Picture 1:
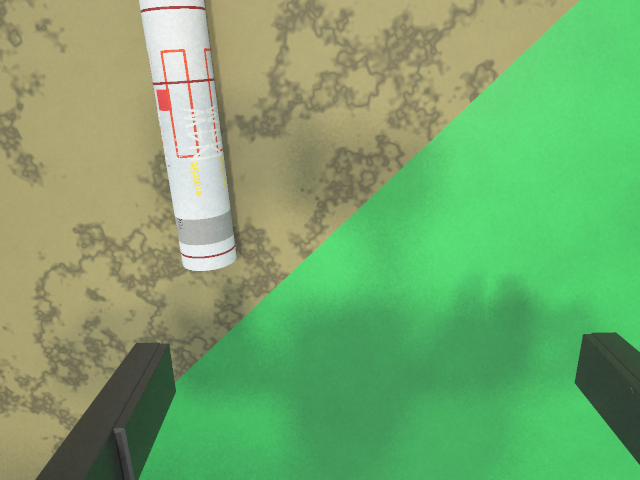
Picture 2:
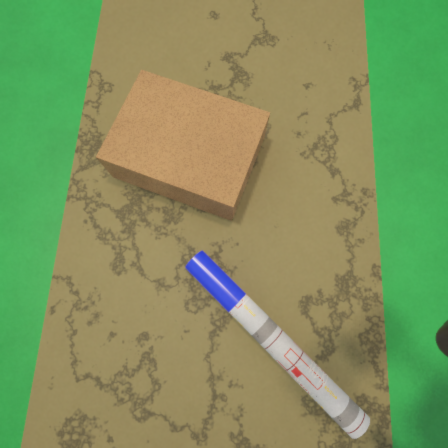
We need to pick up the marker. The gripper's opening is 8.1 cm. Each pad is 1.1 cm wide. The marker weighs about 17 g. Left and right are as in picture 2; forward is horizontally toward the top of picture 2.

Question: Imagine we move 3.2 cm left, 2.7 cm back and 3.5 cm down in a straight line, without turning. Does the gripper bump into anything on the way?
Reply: No.
